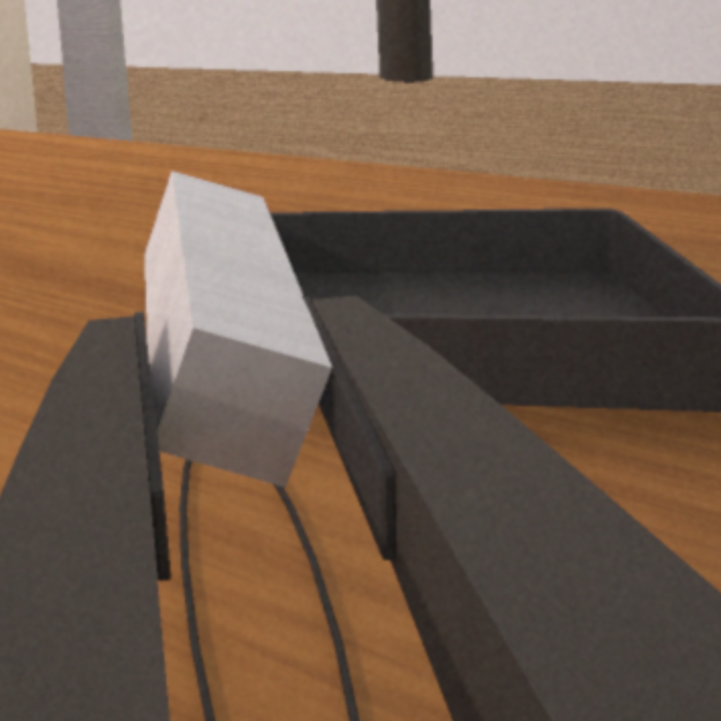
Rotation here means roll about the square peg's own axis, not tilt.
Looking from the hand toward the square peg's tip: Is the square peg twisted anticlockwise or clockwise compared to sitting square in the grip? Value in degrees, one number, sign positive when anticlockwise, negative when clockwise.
-21.1

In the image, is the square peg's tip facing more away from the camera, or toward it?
Away
